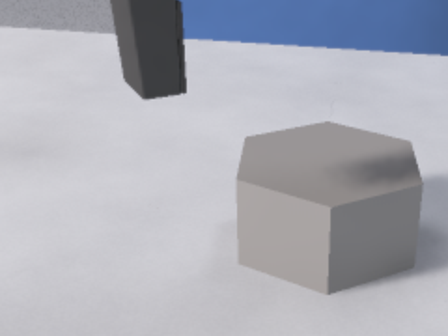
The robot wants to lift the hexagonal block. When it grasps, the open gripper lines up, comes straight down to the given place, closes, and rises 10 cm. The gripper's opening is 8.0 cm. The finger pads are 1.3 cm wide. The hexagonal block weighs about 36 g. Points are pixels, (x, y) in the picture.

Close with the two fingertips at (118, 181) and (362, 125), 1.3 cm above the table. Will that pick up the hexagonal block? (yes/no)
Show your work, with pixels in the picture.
Way in: clear.
Between the pads: nothing. They close 0.6 cm to the side of it.
Answer: no
